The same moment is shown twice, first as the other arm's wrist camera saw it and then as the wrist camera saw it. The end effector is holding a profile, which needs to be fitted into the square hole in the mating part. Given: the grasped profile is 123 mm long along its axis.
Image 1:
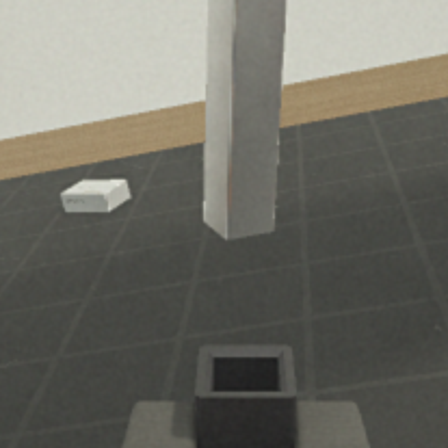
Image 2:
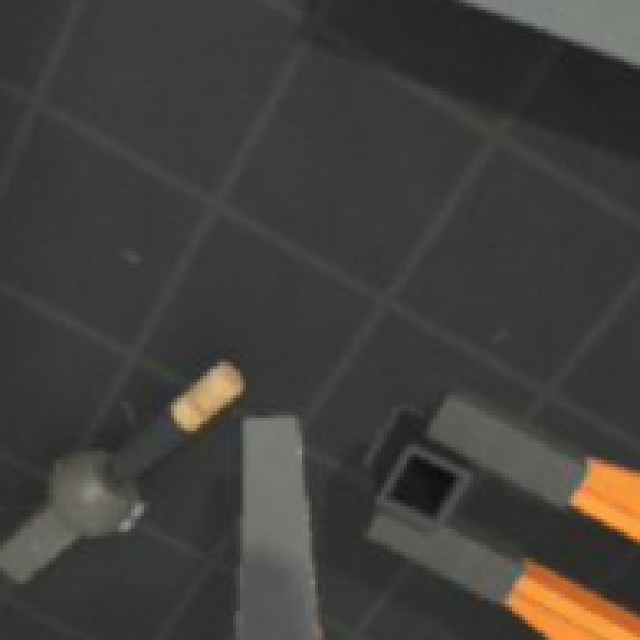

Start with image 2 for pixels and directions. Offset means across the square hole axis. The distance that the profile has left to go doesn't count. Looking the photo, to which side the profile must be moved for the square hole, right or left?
Right
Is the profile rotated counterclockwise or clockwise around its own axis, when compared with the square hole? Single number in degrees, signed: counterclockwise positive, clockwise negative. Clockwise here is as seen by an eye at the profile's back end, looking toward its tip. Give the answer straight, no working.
+28
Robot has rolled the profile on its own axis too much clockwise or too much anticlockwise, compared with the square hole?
anticlockwise
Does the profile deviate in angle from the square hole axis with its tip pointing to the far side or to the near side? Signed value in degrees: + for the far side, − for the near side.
+1
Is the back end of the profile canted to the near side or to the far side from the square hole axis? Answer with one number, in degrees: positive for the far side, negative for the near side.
-1
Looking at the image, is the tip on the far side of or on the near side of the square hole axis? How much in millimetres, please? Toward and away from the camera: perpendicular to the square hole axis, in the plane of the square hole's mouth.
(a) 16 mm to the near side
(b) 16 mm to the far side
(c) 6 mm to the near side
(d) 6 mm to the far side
a
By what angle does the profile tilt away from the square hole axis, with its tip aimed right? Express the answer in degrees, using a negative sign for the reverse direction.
-3
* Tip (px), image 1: (238, 225)
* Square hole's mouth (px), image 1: (245, 369)
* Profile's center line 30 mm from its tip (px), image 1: (244, 63)
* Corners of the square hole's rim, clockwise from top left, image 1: (212, 352), (278, 352), (281, 388), (210, 388)
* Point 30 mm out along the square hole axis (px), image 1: (245, 182)
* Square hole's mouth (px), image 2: (423, 489)
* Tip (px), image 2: (272, 442)
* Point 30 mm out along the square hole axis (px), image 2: (437, 552)
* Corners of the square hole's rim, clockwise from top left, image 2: (413, 456), (459, 478), (433, 520), (388, 499)
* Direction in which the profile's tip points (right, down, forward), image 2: [-0.01, -0.35, 0.94]
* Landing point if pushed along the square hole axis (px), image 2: (274, 424)
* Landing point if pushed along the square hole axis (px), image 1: (238, 276)
